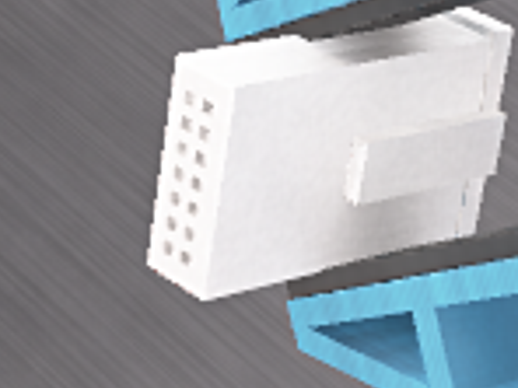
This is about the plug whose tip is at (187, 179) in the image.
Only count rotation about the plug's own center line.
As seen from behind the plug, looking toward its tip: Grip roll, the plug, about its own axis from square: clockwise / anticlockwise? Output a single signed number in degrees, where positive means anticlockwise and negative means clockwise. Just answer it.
32
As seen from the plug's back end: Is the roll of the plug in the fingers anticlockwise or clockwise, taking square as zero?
Anticlockwise
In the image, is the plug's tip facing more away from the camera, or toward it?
Toward
